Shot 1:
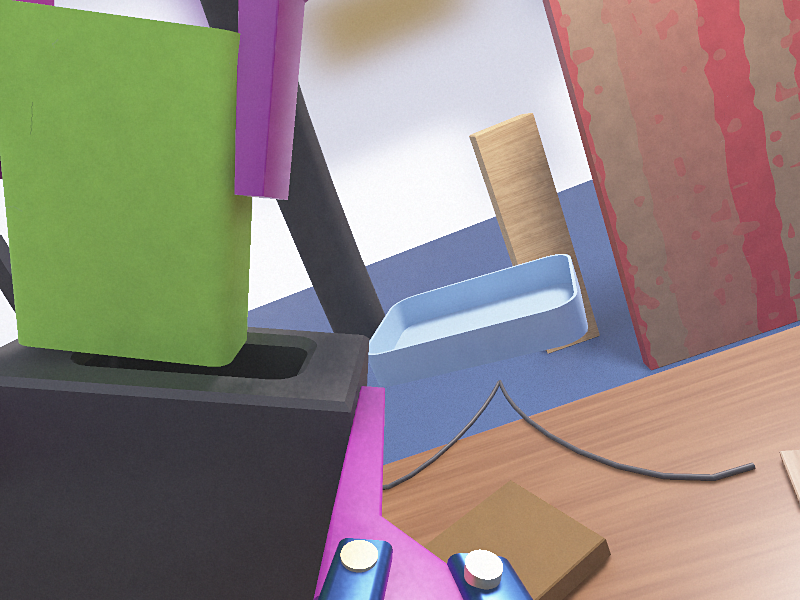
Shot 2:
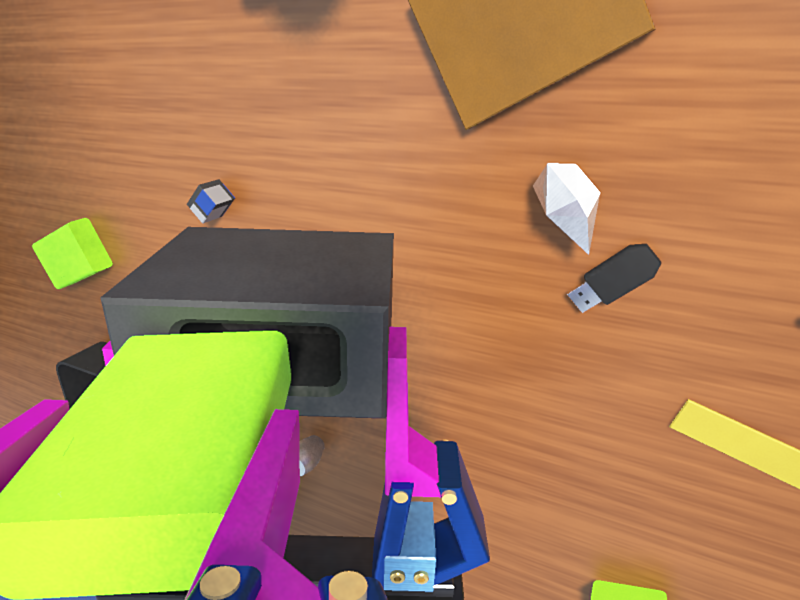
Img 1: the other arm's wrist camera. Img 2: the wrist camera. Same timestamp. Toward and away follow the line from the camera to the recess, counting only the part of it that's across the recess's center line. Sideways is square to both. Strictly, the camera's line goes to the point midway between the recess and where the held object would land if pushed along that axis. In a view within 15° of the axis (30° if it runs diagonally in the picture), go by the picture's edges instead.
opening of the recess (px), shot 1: (201, 349)
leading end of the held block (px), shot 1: (140, 339)
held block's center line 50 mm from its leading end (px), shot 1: (134, 82)
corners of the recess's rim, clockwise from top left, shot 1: (73, 360), (124, 326), (311, 340), (291, 376)
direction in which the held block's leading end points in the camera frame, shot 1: [-0.12, 0.95, 0.30]
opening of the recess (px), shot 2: (259, 359)
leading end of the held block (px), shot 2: (210, 362)
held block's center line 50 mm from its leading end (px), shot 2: (135, 511)
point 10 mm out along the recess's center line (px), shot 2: (249, 380)
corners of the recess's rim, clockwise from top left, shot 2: (174, 325), (338, 330), (340, 391), (184, 386)
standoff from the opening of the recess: 1.4 mm
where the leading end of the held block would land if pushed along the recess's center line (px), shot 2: (212, 359)
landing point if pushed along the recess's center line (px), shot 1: (140, 346)
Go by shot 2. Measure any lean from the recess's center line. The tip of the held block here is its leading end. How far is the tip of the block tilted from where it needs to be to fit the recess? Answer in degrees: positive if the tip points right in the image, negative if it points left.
-3°
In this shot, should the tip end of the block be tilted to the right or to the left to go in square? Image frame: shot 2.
It should be tilted to the right.
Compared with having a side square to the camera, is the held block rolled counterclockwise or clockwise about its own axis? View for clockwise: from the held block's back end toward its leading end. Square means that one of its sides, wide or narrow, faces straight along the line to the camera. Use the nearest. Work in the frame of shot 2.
counterclockwise
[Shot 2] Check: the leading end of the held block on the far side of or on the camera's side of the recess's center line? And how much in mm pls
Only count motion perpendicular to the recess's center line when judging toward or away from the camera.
far side, 6.6 mm
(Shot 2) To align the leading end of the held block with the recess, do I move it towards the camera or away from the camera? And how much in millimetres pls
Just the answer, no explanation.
towards, 6.6 mm
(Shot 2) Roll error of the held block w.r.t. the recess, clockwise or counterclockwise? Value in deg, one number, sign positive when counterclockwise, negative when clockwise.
3
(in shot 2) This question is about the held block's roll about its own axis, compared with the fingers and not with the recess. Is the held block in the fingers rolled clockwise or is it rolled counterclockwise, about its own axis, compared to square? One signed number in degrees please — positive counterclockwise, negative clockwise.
3
